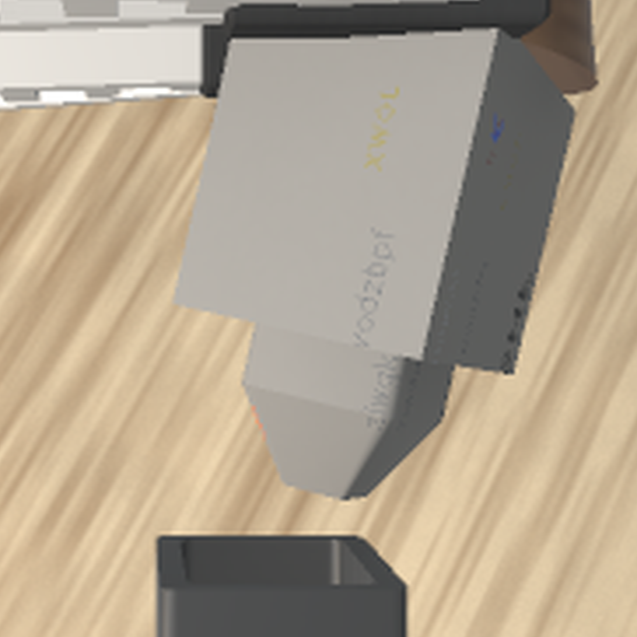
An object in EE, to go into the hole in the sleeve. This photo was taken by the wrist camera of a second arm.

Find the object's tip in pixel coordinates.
(325, 490)
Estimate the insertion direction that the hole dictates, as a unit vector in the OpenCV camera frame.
[0.00, 1.00, 0.07]
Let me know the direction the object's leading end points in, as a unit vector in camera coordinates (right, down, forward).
[-0.21, 0.97, 0.07]
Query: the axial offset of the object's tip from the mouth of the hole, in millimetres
3.0 mm
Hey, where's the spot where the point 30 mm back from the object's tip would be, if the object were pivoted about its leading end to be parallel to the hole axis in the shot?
(329, 98)
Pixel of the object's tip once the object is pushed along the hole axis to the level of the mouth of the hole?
(325, 529)
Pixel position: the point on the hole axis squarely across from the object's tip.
(271, 516)
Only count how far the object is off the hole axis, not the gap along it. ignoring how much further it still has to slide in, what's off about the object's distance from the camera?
it's too far
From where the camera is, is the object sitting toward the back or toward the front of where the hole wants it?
back
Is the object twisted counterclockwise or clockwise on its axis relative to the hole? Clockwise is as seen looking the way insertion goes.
Clockwise
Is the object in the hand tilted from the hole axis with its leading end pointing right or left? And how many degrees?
Left, 12°
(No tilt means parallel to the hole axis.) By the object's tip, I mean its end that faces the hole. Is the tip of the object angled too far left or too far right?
Too far left
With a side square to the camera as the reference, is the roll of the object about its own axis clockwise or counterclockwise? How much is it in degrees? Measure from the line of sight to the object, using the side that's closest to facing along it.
Clockwise, 16°
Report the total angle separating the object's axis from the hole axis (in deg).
12°
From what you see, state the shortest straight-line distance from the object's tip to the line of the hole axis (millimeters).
14.4 mm
